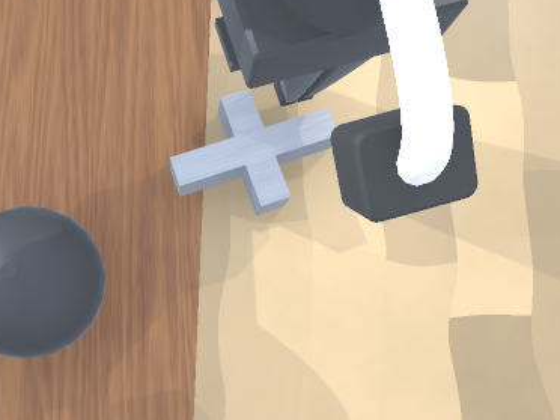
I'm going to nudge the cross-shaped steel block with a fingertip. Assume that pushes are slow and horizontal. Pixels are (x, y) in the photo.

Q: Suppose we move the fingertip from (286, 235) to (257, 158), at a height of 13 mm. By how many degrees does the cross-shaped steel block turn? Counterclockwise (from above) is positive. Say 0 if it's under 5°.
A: 0
